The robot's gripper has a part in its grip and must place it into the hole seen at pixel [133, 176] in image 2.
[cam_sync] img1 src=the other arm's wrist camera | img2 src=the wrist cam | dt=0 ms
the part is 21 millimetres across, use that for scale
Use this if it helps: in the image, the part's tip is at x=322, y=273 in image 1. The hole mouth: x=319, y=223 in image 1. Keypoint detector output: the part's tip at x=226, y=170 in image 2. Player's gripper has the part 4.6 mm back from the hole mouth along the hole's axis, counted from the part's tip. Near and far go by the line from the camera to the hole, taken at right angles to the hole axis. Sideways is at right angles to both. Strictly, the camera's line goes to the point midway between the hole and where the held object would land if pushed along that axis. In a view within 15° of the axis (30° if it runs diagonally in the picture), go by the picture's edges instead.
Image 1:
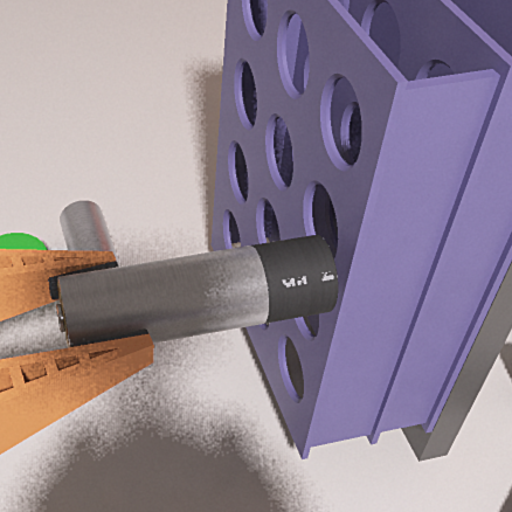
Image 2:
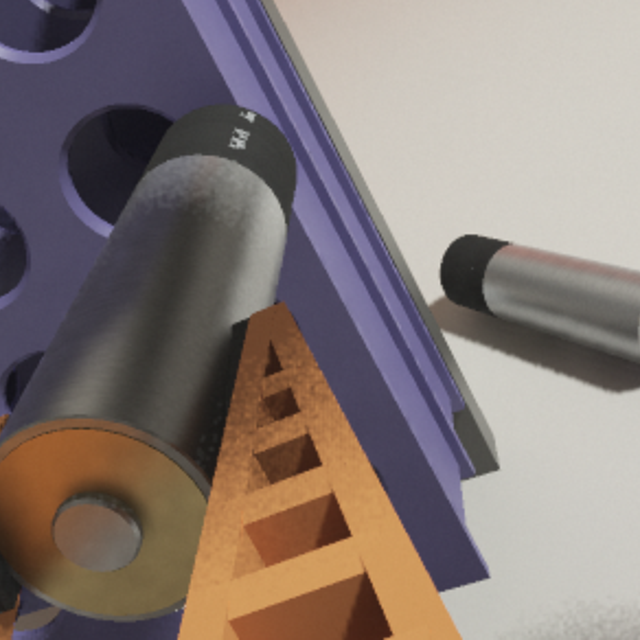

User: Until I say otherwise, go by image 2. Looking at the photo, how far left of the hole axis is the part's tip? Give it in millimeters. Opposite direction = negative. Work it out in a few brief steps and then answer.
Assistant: Leading end at x=226, y=170, hole at x=133, y=176
Gap along the axis ≈ 4.6 mm
Pushed straight in, it lands at x=230, y=158
Its miss has a component of 81.6 px right
Scale that way ≈ 6.54 px/mm
Offset = 81.6 / 6.54 = 12.5 mm
Answer: -12.5
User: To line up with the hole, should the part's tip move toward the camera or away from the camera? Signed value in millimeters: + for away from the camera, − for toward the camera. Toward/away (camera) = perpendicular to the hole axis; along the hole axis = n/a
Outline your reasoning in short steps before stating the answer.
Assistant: Image 2: leading end at x=226, y=170, hole at x=133, y=176
Image 1: leading end at x=322, y=273, hole at x=319, y=223
Let g be the gap along the axis, d the offset away from image 2's camera, and s the offset to the right in image 2
s ≈ 12.5 mm
In image 2 it looks -7.2 mm out along the axis: 0.46 g + 0.88 d - 0.08 s = -7.2
In image 1 it looks 1.3 mm out along the axis: 0.93 g + 0.37 d + 0.03 s = 1.3
Solving: g = 4.8 mm, d = -9.6 mm
Answer: 9.6
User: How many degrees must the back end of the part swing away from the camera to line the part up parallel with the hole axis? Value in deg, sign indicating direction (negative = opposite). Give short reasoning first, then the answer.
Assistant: Leading end at x=226, y=170
50 mm back along its center line: x=153, y=375
If it were straight, that would be at x=158, y=373
The difference has a component of 4.1 px away from the camera
At about 8.35 px/mm, that's 4.1 / 8.35 = 0.5 mm
Its back end leans asin(0.5 / 50) = 1° that way, so its leading end points toward the camera
Answer: -1
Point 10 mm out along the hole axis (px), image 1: x=285, y=229
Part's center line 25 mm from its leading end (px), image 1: x=232, y=288
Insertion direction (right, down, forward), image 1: [0.98, -0.17, 0.14]
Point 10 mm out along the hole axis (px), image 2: x=117, y=204
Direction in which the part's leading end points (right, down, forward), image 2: [0.14, -0.35, 0.93]
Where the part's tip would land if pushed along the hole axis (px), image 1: x=339, y=270
